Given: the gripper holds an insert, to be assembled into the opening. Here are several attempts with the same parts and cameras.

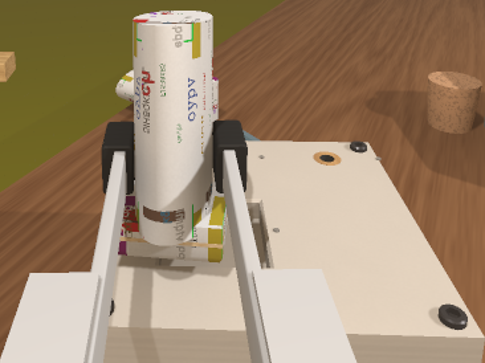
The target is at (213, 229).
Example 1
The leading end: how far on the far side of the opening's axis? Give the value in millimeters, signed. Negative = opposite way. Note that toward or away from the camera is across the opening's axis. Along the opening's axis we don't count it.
-5.8

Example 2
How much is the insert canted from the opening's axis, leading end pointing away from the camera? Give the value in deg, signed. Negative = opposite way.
-9

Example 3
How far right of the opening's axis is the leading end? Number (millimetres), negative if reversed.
-12.0

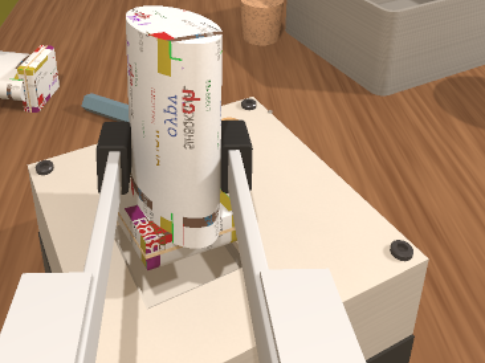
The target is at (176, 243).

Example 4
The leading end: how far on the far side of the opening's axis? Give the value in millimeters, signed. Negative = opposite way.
2.1

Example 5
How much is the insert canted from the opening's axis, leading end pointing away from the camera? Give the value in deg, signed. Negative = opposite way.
-10

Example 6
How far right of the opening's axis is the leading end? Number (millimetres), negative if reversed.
-0.8

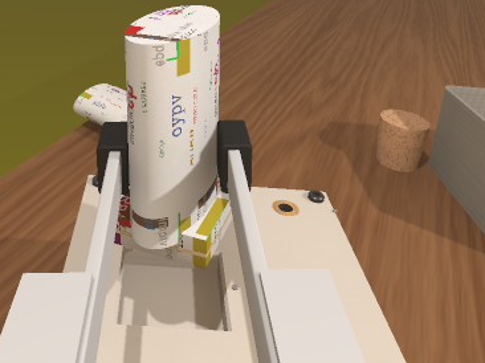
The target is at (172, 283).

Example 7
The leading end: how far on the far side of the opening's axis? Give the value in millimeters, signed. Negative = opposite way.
3.3

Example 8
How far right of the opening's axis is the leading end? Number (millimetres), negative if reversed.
-0.6

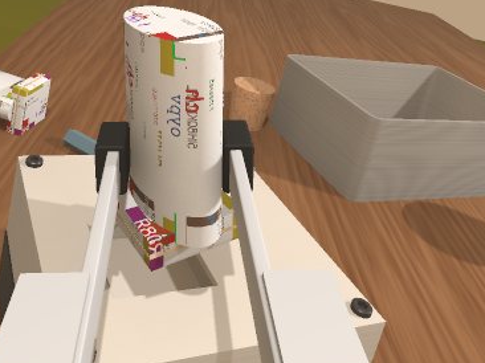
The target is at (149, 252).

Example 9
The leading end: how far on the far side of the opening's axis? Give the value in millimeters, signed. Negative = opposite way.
-1.9

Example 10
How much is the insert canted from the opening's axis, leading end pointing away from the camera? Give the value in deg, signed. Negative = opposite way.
2

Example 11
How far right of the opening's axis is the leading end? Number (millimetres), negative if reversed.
5.5

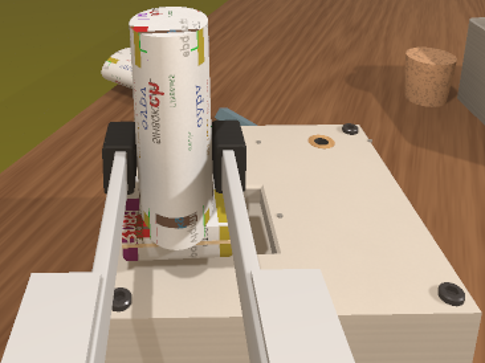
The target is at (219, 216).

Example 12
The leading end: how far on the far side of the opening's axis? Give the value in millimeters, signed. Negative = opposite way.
-9.2

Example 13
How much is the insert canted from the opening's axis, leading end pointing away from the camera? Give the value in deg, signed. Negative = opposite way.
-7

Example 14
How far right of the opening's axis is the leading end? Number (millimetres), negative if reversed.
-13.2

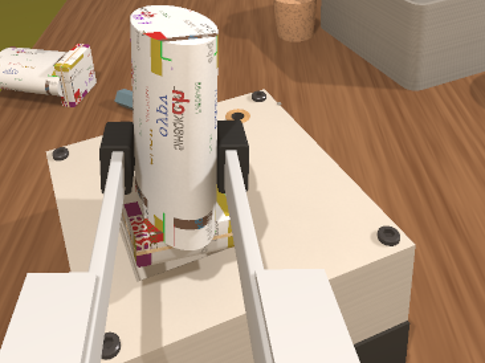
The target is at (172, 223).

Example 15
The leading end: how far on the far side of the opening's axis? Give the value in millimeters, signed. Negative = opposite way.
-9.1

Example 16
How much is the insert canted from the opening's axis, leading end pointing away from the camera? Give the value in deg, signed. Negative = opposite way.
-9

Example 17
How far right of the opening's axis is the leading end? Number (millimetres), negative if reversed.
0.6

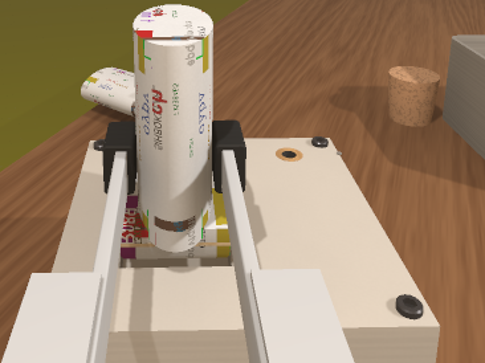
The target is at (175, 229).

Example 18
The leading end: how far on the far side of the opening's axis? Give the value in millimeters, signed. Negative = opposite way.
0.0

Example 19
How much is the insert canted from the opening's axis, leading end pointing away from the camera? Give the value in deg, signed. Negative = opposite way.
0

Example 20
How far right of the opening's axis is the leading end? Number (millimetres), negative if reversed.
0.0

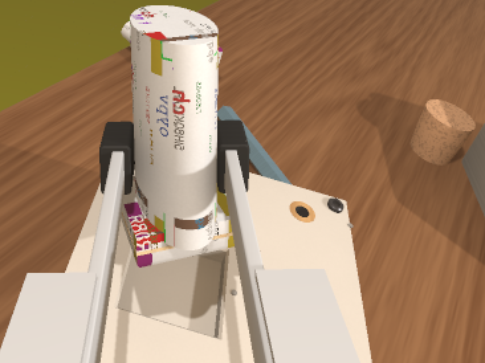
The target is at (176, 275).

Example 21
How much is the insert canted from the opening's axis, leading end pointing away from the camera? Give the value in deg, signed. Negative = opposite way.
-10

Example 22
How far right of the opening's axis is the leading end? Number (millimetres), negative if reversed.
-5.7
